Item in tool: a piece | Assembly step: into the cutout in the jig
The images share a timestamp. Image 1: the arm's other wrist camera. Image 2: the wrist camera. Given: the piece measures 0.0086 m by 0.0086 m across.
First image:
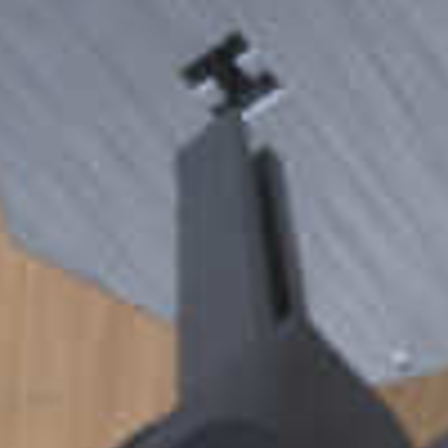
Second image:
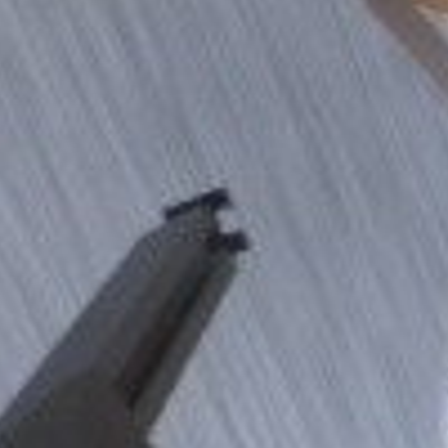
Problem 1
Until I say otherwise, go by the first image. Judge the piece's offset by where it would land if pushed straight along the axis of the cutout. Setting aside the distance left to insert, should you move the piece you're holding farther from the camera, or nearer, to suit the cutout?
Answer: Nearer
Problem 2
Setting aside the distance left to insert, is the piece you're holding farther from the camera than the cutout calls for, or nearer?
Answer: Farther
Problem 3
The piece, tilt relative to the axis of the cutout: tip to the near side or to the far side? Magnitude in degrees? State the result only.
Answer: 0°
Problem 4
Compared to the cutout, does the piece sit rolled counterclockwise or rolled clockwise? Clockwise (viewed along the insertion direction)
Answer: counterclockwise
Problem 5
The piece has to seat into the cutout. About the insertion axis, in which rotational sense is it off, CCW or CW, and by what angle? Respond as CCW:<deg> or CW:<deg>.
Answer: CCW:6
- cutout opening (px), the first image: x=231, y=80
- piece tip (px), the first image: x=229, y=156
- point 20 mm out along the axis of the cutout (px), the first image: x=237, y=133
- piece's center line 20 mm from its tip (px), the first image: x=235, y=221
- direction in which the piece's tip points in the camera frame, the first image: [-0.19, -0.51, 0.84]
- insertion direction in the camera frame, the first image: [-0.19, -0.51, 0.84]
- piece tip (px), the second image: x=190, y=251
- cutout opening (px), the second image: x=205, y=229
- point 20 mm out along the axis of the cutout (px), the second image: x=176, y=274
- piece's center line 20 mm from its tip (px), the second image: x=156, y=303
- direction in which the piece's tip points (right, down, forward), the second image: [0.13, -0.42, 0.90]
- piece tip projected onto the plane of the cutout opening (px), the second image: x=217, y=209
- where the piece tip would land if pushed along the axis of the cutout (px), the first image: x=224, y=103
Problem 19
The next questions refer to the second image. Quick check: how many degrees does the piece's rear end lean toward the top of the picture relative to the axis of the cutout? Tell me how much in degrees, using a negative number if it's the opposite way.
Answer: 0
